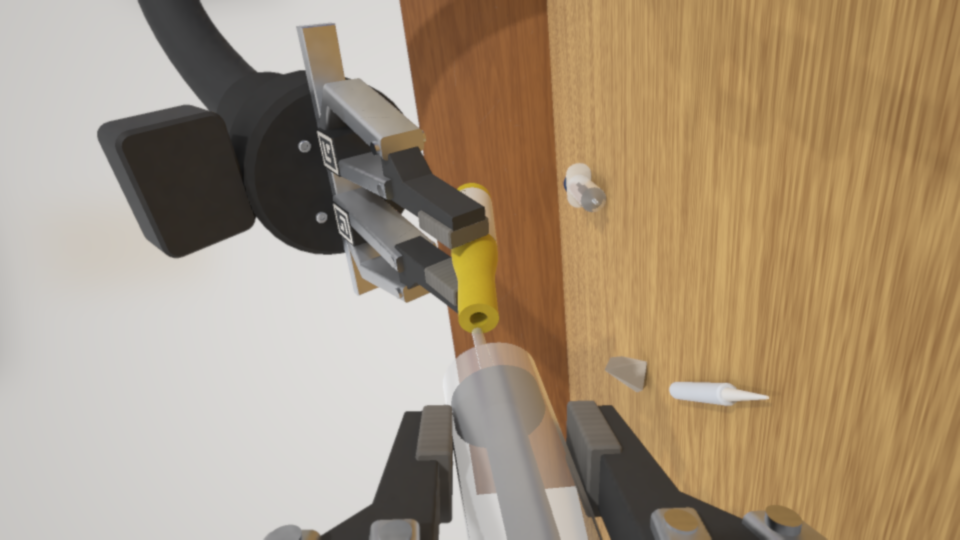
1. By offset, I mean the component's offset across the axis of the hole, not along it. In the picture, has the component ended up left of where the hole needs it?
Yes
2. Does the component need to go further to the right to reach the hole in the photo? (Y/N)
Y
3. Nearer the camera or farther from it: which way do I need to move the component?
Nearer the camera.
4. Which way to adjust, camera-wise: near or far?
Near.
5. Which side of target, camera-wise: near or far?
Far.
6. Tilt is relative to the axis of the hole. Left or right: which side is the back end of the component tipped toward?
Right
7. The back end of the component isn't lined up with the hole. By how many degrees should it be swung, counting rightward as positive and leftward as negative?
-8°
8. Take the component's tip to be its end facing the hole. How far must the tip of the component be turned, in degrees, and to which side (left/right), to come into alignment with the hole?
8 degrees, right
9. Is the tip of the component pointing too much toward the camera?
No
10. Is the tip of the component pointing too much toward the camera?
No
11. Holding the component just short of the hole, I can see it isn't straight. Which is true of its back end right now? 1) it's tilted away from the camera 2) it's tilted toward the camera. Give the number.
2
